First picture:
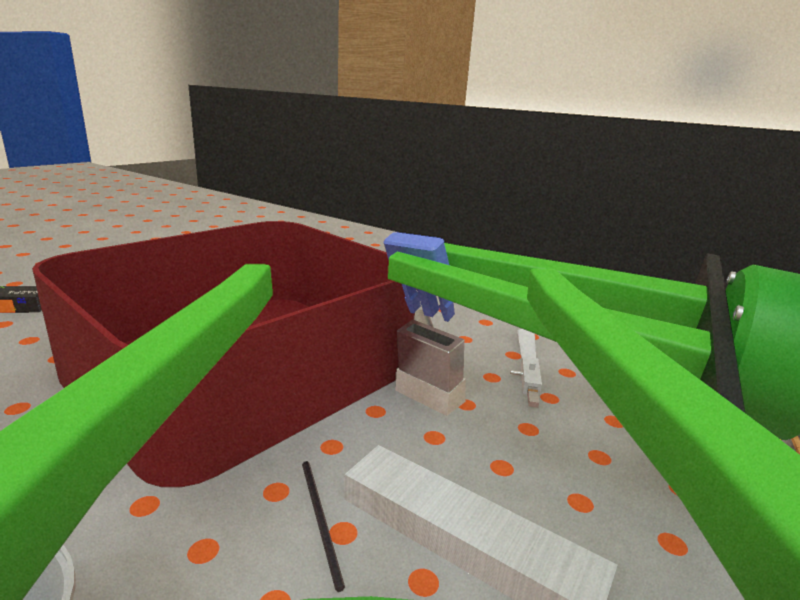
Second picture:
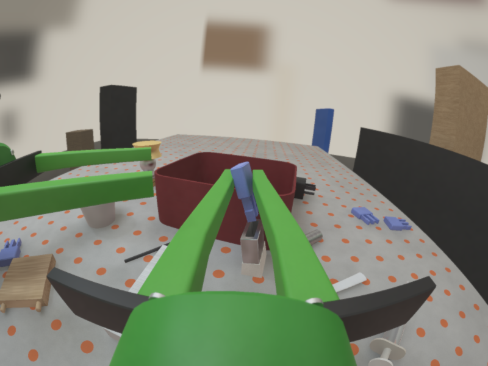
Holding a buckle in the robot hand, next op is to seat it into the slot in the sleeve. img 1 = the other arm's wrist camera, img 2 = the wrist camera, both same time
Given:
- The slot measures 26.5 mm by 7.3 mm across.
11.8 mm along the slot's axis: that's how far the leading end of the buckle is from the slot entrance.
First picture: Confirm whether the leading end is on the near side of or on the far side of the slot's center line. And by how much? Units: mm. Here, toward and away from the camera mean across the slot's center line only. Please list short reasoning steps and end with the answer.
The first picture: leading end at (432, 313), slot at (430, 334)
The second picture: leading end at (254, 216), slot at (252, 228)
Let g be the gap along the axis, d the offset away from the first picture's camera, and s the offset to the right in the first picture
s ≈ 1.2 mm
In the first picture it looks 10.8 mm out along the axis: 0.83 g + 0.56 d = 10.8
In the second picture it looks 2.1 mm across the axis (right is positive): 0.91 d + 0.41 s = 2.1
Solving: g = 11.8 mm, d = 1.8 mm
So: 1.8 mm to the far side

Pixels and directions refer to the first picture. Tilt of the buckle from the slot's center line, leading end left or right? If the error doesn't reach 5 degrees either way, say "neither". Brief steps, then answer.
Leading end at (432, 313)
30 mm back along its center line: (418, 263)
If it were straight, that would be at (431, 258)
The difference has a component of 13.0 px left
At about 2.13 px/mm, that's 13.0 / 2.13 = 6.1 mm
Its tail end leans asin(6.1 / 30) = 12° that way, so its leading end points right
So: right

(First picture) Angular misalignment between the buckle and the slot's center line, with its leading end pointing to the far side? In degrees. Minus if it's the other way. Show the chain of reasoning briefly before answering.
If it were straight, the buckle would be seen about 59° from end-on
It's seen about 53° from end-on
Its tail end leans 59 - 53 = 6° to the near side, so its leading end points to the far side
So: +6

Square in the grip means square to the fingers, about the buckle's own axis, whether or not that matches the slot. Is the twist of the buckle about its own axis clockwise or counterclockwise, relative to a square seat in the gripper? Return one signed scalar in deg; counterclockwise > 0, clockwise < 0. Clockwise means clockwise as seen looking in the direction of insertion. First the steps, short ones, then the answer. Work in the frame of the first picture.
Across its leading end, its midline runs from (413, 308) to (451, 317)
Square in the fingers, that would run from (411, 311) to (453, 314)
So it's rolled about 11° clockwise
So: -11
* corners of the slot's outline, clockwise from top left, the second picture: (251, 220), (259, 220), (254, 237), (245, 236)
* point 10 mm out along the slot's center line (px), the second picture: (251, 217)
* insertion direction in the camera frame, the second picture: [0.08, 0.95, 0.31]
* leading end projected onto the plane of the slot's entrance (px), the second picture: (255, 228)
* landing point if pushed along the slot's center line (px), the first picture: (432, 332)

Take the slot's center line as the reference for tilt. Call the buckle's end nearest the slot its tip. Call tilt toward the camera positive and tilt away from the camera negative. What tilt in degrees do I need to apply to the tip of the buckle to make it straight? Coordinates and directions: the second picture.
-8°

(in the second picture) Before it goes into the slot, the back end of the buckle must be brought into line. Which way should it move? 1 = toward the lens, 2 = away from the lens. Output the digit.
1
